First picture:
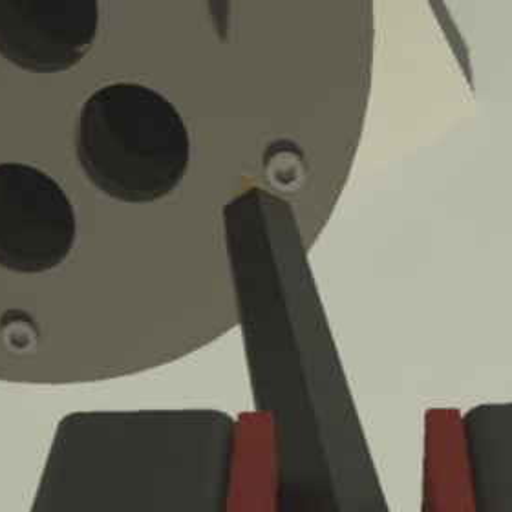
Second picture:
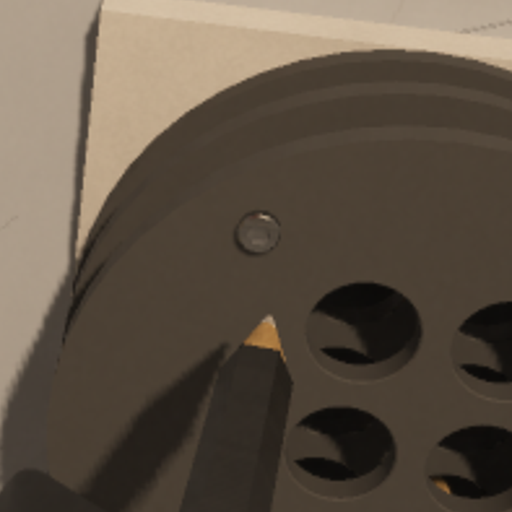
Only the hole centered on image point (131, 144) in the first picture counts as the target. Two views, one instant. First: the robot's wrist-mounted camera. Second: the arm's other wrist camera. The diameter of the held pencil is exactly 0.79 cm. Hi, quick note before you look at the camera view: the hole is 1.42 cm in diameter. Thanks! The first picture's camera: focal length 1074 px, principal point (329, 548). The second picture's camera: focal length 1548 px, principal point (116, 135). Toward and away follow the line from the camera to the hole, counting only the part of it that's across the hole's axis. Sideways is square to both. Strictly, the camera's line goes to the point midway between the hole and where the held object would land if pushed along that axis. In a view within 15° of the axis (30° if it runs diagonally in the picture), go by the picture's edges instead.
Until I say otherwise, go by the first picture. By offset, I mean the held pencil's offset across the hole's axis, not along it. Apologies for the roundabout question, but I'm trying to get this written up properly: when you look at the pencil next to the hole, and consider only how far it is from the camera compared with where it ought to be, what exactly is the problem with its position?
It's too close to the camera
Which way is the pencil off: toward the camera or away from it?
Toward the camera, 6.5 mm.
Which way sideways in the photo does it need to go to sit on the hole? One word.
left
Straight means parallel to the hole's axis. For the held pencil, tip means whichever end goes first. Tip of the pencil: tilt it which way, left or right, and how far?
8° to the right
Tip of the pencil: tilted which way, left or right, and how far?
8° to the left
